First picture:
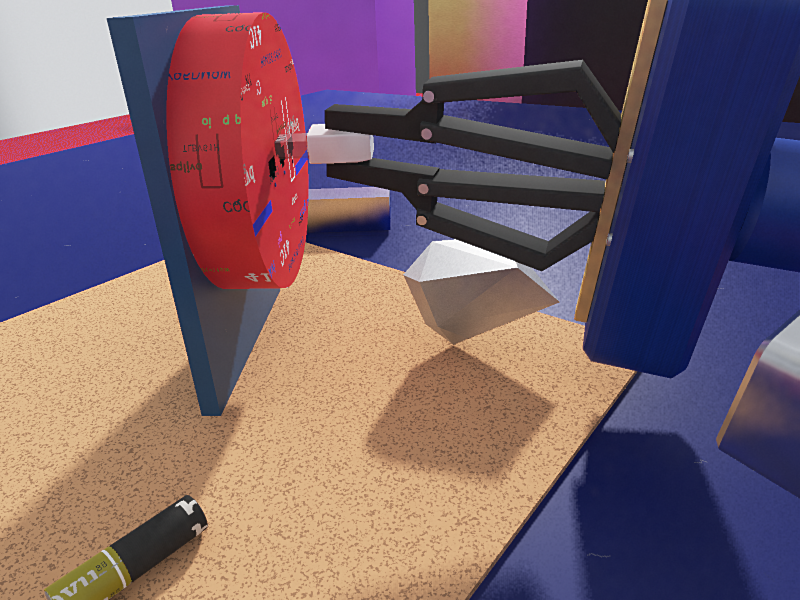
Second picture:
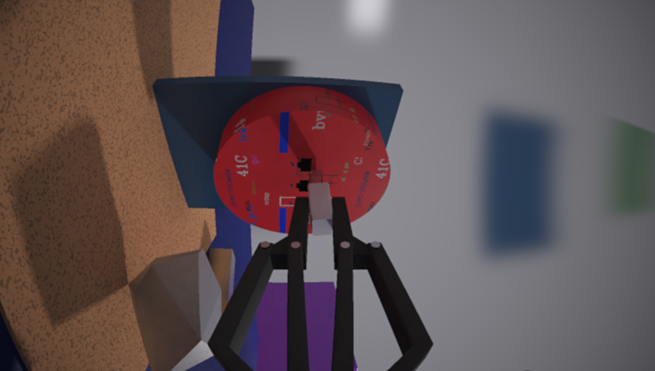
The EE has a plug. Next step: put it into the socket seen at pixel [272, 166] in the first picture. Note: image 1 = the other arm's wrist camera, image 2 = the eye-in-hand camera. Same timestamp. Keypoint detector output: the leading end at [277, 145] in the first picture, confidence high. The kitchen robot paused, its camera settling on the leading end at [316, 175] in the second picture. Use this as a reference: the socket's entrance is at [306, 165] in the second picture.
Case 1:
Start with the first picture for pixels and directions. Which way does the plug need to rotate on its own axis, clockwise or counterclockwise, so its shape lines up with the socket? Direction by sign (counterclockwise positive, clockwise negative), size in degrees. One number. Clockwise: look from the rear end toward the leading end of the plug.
-6
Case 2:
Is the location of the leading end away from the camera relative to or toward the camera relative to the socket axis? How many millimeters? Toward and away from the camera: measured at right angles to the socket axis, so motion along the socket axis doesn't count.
5 mm away
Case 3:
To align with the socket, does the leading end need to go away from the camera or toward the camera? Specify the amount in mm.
5 mm toward
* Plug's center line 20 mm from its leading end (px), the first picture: [321, 143]
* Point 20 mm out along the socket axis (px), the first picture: [316, 165]
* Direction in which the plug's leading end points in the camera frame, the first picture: [-1.00, 0.03, 0.06]
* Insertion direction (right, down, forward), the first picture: [-1.00, 0.01, 0.05]
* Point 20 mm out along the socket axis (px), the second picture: [307, 187]
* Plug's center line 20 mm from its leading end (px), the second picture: [318, 197]
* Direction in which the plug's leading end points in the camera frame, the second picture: [-0.09, -0.74, 0.67]
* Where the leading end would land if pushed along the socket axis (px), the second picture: [316, 173]
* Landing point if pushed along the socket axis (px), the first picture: [273, 145]
